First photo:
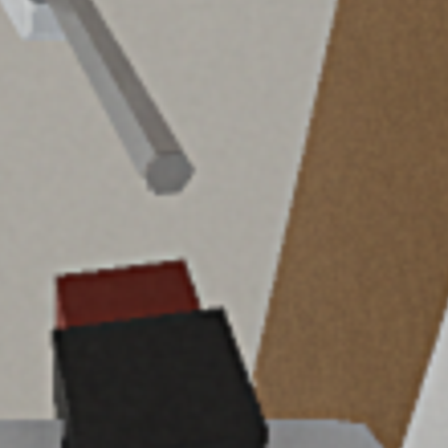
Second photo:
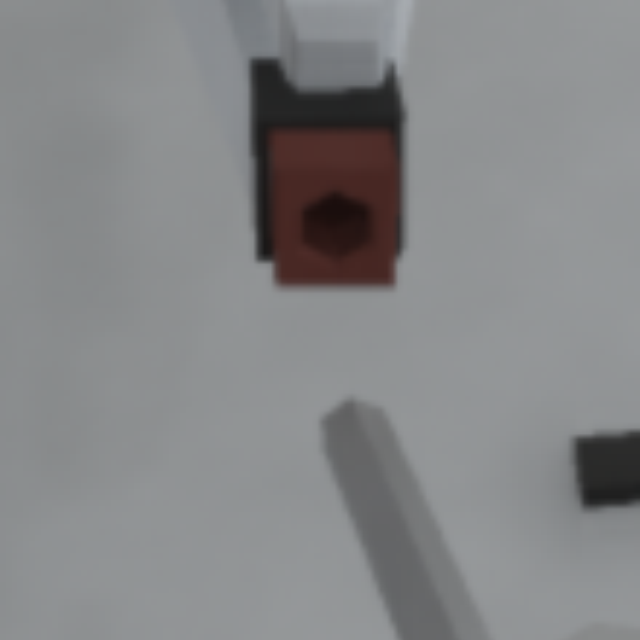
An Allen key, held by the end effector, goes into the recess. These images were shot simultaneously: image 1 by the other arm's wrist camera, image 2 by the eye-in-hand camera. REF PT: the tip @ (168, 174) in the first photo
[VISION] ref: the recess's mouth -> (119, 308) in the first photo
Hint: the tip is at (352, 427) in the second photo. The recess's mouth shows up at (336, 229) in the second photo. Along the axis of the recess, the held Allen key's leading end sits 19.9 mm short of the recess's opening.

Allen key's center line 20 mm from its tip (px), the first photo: (122, 94)
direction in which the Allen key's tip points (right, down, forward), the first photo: [0.24, 0.42, -0.87]
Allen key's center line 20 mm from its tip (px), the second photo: (403, 545)
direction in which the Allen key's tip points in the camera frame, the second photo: [-0.27, -0.45, 0.85]
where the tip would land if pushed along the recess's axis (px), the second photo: (337, 318)
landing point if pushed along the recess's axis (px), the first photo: (212, 297)
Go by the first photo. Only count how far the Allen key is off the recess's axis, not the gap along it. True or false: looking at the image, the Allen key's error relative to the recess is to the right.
True
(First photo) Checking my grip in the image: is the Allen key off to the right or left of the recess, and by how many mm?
Right, 9.0 mm
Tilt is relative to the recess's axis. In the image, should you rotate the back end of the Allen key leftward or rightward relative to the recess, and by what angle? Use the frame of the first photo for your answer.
Rightward, 5°
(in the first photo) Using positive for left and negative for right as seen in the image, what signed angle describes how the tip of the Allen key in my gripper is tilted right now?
-5°
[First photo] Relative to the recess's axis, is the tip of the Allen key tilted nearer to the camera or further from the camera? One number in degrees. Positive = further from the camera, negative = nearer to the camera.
-6
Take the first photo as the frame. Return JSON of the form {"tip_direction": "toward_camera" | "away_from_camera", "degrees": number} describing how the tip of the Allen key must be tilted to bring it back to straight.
{"tip_direction": "away_from_camera", "degrees": 6}
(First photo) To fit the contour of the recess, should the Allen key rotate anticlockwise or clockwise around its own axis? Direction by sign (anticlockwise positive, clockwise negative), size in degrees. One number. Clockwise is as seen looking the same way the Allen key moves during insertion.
-4
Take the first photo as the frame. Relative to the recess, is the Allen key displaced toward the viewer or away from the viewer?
Away from the viewer
